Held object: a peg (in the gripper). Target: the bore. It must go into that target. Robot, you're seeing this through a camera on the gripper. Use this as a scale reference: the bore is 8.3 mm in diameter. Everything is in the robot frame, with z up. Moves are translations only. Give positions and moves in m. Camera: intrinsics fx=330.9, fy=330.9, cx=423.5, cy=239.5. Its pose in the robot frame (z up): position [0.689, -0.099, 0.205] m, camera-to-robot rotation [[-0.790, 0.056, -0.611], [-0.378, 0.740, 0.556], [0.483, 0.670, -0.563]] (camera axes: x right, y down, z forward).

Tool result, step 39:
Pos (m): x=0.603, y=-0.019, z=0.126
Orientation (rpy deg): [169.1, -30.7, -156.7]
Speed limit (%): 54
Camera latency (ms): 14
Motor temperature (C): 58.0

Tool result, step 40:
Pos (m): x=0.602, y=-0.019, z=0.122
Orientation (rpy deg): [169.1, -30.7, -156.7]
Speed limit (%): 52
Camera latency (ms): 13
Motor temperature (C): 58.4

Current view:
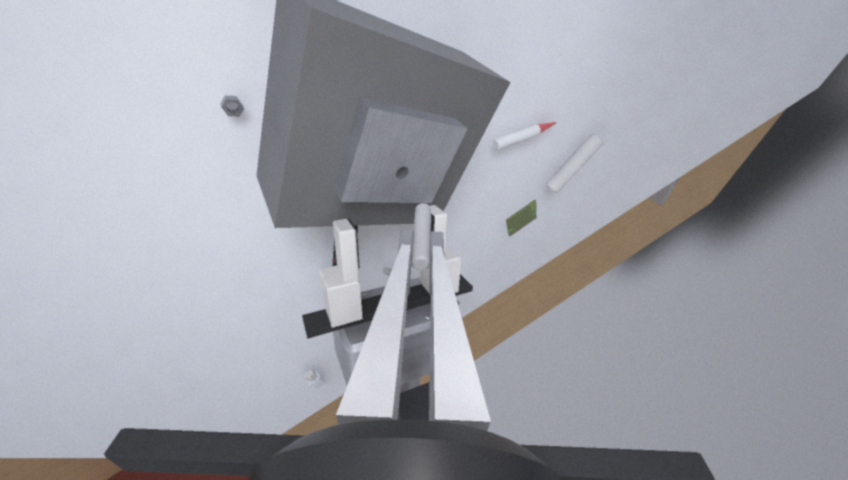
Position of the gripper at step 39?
x=0.603, y=-0.019, z=0.126

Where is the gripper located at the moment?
x=0.602, y=-0.019, z=0.122

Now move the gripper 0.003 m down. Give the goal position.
x=0.602, y=-0.019, z=0.119
